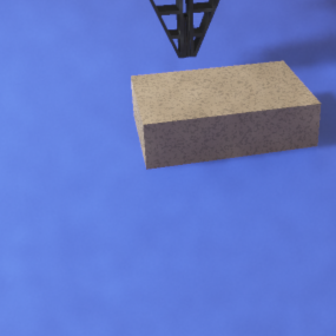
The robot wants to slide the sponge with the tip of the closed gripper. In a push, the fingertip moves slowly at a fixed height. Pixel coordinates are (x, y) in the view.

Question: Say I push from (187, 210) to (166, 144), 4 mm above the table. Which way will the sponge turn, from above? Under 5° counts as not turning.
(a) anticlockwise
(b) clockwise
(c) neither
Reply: b
